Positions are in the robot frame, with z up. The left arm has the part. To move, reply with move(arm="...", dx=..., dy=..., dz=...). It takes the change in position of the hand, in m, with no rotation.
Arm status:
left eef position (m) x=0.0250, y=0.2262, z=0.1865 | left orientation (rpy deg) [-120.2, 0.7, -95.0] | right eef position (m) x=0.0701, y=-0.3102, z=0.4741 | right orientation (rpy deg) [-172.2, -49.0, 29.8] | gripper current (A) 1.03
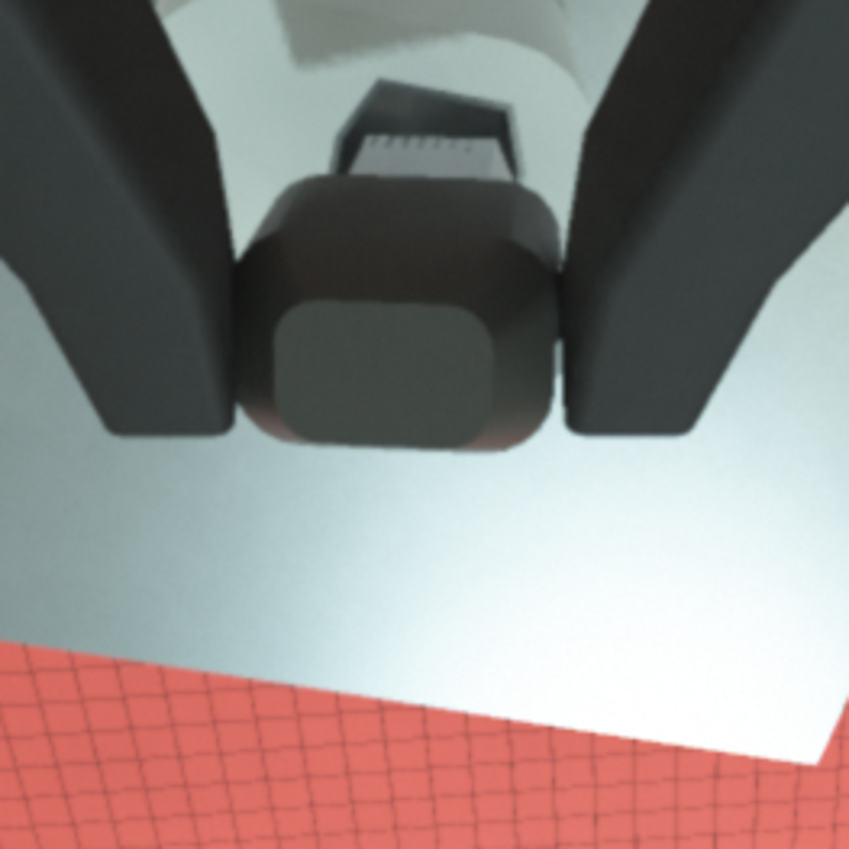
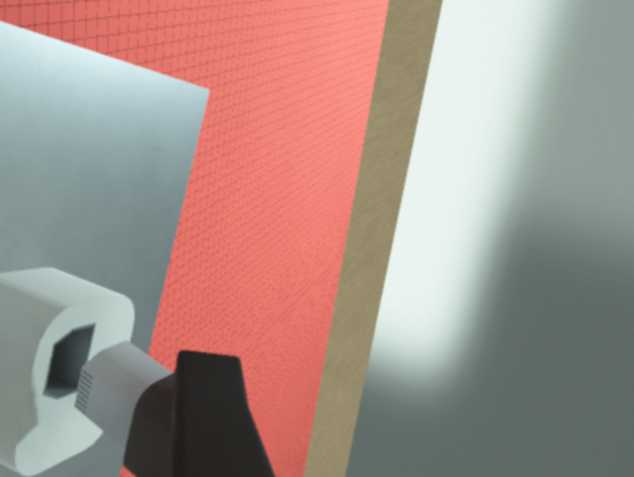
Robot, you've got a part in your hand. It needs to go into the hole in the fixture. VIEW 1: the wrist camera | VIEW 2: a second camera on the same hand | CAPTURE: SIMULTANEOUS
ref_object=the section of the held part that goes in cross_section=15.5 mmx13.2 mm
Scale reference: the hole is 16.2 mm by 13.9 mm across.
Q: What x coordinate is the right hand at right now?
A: 0.0701
